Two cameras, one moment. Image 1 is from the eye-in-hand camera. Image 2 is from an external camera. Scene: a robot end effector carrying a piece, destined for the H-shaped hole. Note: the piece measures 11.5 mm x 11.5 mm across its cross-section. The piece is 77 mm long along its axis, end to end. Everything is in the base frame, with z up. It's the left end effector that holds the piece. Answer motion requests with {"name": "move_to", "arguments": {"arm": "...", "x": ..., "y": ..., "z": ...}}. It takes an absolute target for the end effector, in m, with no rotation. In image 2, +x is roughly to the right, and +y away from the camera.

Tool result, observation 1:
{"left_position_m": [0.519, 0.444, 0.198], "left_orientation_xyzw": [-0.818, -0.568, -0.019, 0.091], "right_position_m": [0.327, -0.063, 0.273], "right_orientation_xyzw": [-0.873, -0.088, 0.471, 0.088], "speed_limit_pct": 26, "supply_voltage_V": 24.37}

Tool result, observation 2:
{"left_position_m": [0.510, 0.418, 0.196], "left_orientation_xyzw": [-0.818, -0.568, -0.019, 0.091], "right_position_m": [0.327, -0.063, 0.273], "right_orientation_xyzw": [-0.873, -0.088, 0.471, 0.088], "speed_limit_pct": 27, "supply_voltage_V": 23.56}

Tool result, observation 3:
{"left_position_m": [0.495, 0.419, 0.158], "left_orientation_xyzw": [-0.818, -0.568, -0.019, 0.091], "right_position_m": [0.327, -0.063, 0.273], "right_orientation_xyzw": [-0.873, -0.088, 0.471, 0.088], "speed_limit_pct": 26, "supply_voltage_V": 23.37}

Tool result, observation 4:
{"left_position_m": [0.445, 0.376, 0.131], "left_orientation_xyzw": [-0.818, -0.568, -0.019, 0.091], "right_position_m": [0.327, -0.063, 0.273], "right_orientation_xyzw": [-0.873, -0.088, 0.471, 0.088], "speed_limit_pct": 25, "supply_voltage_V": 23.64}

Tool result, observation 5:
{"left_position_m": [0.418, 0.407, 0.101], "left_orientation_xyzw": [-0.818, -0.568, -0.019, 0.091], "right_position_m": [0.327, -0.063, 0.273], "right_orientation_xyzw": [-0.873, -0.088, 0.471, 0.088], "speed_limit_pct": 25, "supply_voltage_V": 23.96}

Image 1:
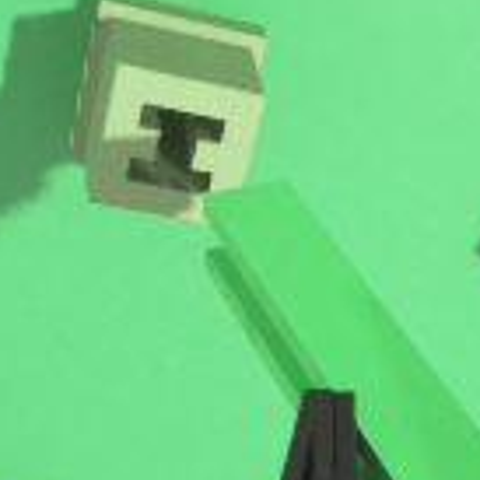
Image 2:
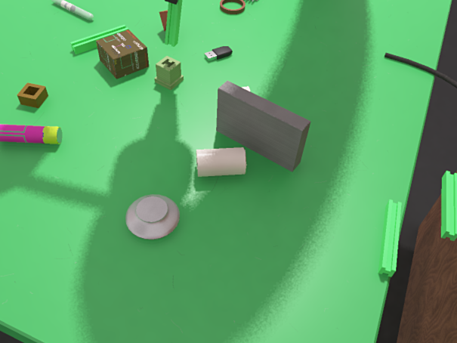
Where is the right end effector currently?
[0.327, -0.063, 0.273]
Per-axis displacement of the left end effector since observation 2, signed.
[-0.092, -0.011, -0.095]
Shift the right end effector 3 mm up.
{"name": "move_to", "arguments": {"arm": "right", "x": 0.327, "y": -0.063, "z": 0.276}}
